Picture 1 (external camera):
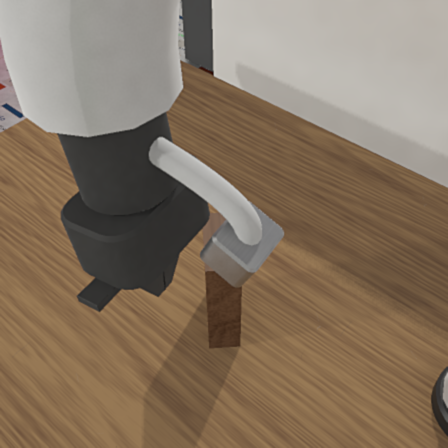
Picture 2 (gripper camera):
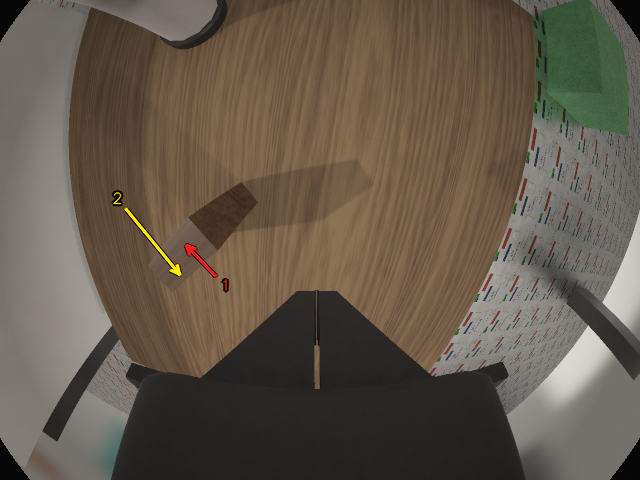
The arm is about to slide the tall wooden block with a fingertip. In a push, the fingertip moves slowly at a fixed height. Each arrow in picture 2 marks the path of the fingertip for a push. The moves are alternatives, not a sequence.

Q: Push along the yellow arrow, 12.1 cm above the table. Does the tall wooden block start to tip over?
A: Yes.

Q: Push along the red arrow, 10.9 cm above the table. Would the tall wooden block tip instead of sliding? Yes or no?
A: Yes
